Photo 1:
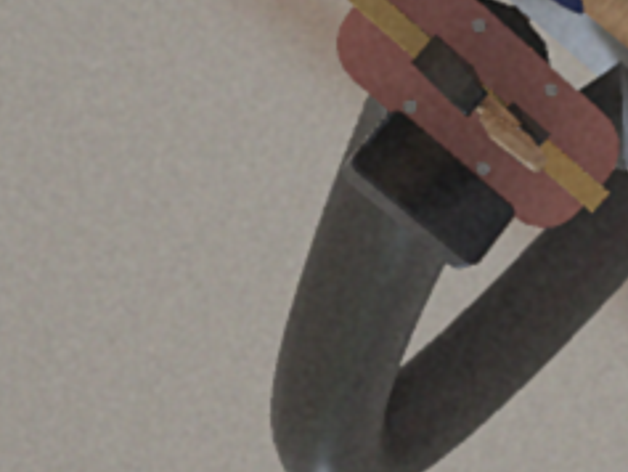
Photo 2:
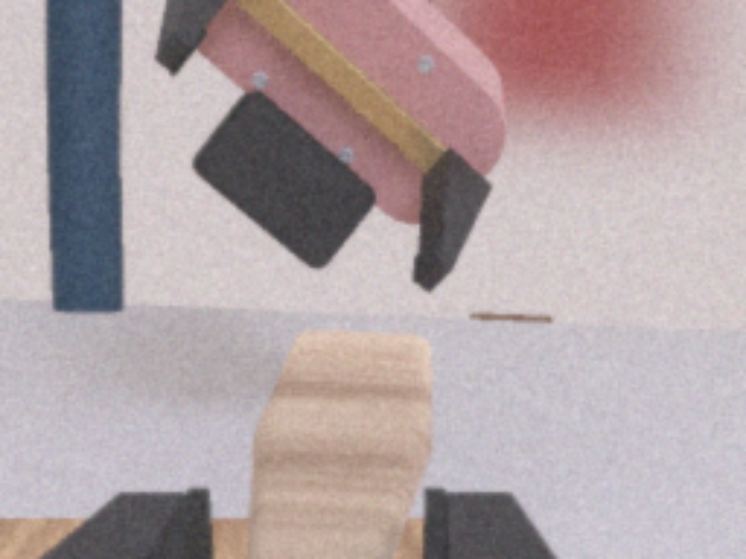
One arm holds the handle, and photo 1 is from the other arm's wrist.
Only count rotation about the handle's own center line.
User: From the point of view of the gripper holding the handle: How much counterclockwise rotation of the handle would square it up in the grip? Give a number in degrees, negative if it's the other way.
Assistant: 3

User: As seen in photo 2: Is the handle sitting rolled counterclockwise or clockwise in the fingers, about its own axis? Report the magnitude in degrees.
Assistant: 3 deg clockwise
